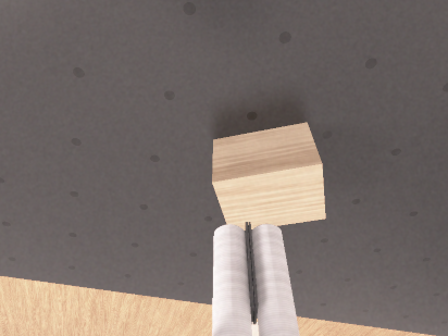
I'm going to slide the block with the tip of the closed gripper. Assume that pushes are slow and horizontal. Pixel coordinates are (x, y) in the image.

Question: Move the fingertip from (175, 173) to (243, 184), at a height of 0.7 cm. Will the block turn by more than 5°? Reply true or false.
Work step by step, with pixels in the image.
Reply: In the image, it goes mostly right.
The center of mass is at (268, 178). Projected to the push's height, it's at (265, 164).
The push's line passes below the center of mass.
Pushing right, below the center of mass, turns it counterclockwise.
Answer: true
